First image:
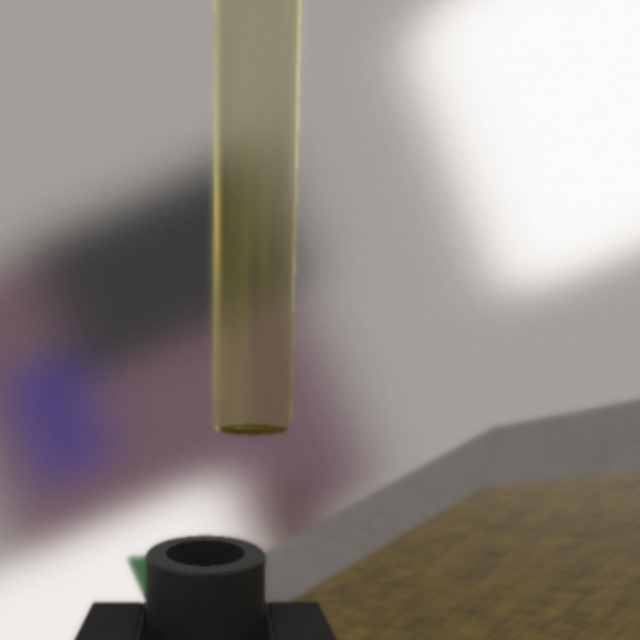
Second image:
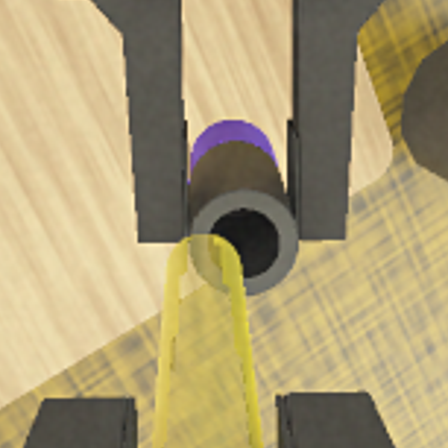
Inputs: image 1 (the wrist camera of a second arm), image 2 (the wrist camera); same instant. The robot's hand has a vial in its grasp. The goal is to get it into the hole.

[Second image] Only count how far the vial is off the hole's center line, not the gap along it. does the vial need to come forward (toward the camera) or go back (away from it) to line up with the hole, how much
back, 3 mm
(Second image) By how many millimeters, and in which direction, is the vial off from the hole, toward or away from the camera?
3 mm toward the camera
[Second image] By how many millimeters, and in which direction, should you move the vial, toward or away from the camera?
3 mm away from the camera
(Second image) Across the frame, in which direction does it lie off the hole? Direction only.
left
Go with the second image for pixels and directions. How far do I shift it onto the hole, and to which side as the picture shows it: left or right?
8 mm to the right
